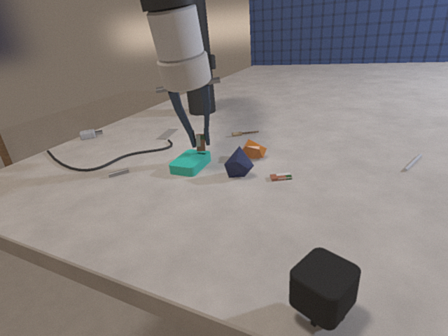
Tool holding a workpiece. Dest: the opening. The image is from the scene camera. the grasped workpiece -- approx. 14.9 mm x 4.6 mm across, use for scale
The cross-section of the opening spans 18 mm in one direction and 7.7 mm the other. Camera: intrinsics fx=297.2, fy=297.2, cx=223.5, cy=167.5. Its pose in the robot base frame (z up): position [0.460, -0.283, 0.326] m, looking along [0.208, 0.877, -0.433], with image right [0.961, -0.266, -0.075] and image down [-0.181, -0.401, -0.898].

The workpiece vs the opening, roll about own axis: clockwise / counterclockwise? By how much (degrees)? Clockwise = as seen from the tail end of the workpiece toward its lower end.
Can't tell exactly from this view: somewhere between 10° counterclockwise and 64° counterclockwise. A closer look or another angle would help.

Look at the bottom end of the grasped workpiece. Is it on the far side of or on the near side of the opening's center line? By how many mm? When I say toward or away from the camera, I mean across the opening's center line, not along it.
Can't tell exactly from this view: somewhere between 3.0 mm to the near side and 16.0 mm to the far side. A closer look or another angle would help.

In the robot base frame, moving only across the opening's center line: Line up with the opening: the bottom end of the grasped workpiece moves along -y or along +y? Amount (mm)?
Can't tell exactly from this view: somewhere between 4.0 mm -y and 14.0 mm +y. I'd look again from closer, or from another side.

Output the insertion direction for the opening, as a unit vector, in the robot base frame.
[0.00, 0.00, -1.00]

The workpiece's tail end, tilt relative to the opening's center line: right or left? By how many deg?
right, 3°

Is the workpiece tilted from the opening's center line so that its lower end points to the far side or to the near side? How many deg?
Unclear from this view: probably between 14° to the near side and 16° to the far side. I'd look again from closer, or from another side.

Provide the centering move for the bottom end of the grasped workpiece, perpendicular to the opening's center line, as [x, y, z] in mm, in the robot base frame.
[-1.0, -0.5, 0.0]

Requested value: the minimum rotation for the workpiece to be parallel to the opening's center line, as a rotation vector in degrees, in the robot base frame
[-3, -2, 0]

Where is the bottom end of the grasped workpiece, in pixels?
(201, 150)

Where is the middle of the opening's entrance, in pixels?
(201, 153)

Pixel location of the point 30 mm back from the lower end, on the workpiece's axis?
(200, 134)

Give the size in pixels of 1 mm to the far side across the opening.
0.2

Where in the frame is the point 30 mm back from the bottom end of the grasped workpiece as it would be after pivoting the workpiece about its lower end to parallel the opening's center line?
(199, 134)

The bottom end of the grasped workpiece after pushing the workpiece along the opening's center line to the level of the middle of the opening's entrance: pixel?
(201, 153)
